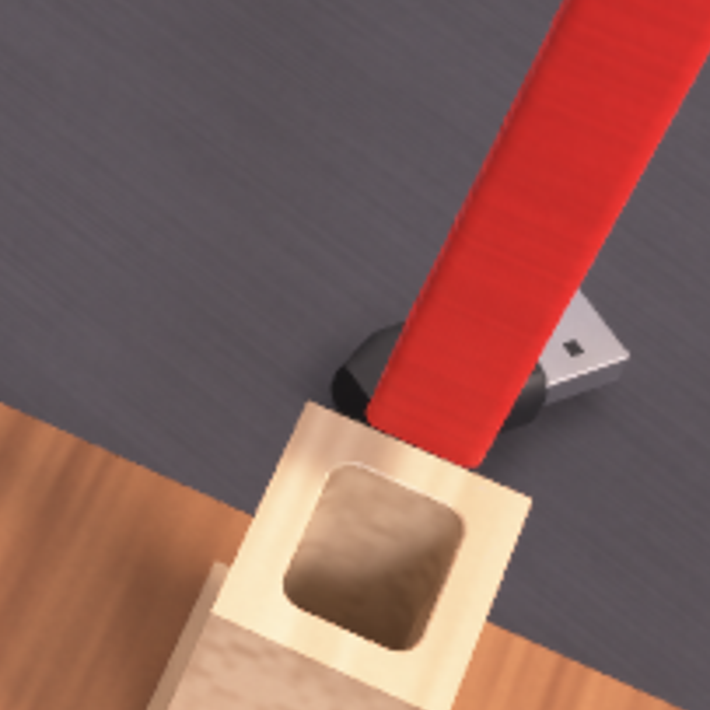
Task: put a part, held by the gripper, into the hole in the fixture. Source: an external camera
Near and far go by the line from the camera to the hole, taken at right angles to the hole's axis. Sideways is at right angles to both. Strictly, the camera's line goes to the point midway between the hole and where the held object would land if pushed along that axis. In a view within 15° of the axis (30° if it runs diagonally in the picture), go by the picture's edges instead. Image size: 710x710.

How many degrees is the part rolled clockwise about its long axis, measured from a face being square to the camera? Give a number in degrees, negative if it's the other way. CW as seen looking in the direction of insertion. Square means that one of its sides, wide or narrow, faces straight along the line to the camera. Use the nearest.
-3
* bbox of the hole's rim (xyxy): [275, 454, 471, 658]
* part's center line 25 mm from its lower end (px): (531, 220)
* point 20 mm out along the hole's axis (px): (437, 428)
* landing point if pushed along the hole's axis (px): (412, 452)
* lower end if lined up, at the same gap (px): (408, 488)

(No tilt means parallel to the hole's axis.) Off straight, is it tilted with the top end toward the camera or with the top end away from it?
Top toward

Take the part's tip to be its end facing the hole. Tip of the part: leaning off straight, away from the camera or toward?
Away
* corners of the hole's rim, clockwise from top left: (337, 454), (471, 514), (413, 658), (275, 596)
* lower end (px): (445, 384)

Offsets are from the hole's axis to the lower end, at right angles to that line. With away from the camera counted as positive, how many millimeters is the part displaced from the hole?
12.8 mm
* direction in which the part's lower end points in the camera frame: [-0.09, 0.59, 0.80]
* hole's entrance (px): (374, 554)
